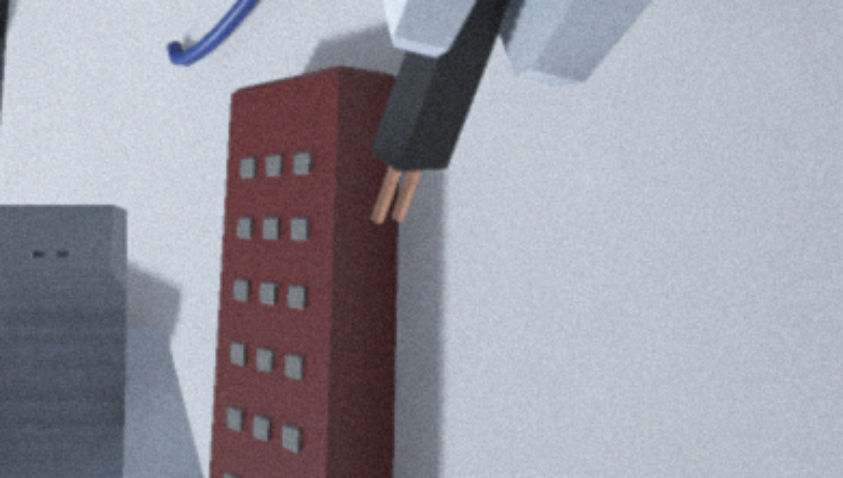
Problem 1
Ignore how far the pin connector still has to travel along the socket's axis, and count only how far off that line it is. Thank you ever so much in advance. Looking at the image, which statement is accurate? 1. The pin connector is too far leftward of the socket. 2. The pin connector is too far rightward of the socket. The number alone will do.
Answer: 2

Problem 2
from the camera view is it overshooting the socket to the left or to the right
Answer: to the right

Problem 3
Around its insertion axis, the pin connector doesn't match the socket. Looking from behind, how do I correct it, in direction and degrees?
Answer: Clockwise by 29°

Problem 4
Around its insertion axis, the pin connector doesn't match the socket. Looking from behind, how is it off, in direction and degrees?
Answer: Counter-clockwise by 29°

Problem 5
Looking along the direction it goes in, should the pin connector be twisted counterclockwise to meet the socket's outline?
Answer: No.

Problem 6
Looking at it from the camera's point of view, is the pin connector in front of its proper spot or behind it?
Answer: front

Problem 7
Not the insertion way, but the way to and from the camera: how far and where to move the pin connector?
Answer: 8.2 mm farther from the camera

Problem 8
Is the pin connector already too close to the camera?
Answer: Yes

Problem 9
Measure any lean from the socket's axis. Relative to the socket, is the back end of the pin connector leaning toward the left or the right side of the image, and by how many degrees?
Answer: Toward the right side, 14 degrees

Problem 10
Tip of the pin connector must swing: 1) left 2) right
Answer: 2

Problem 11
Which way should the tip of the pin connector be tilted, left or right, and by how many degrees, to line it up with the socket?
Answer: Right, 14 degrees
